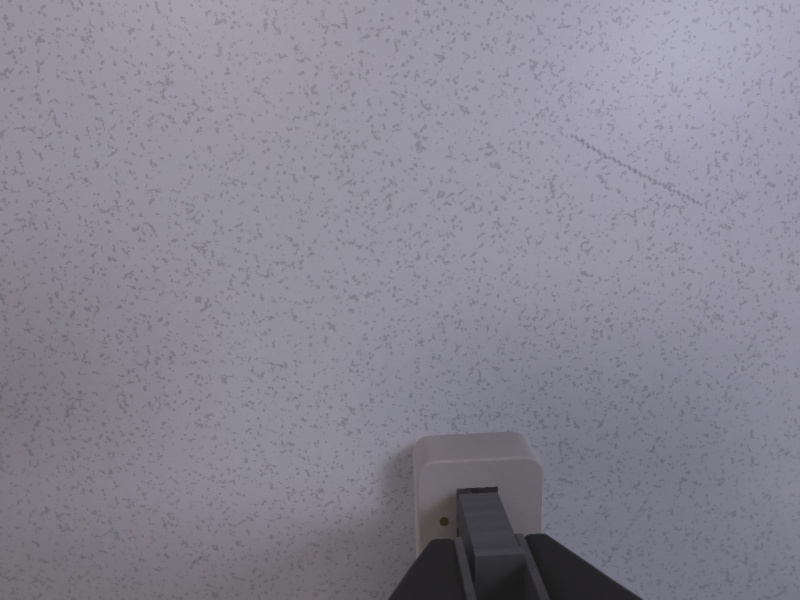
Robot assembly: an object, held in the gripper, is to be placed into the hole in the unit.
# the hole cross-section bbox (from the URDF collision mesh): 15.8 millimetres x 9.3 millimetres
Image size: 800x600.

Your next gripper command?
It's lined up and straight, so slide it straight in.
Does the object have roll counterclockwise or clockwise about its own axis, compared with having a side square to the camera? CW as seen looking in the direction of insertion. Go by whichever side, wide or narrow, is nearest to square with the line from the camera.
Clockwise
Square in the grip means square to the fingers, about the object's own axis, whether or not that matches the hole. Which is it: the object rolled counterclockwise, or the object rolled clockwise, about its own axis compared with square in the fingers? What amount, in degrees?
0°
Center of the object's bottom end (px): [478, 523]
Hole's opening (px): [477, 519]
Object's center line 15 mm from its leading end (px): [493, 572]
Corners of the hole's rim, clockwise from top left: [456, 488], [498, 486], [497, 549], [456, 551]
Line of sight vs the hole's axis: 36°
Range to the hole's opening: 12.8 cm
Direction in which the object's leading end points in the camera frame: [-0.05, -0.21, 0.98]
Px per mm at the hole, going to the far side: 4.0
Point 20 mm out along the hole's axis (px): [496, 586]
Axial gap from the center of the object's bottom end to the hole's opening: 2 mm
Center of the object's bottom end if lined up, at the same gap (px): [478, 523]
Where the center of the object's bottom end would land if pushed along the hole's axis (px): [476, 518]
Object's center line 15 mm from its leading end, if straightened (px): [492, 572]
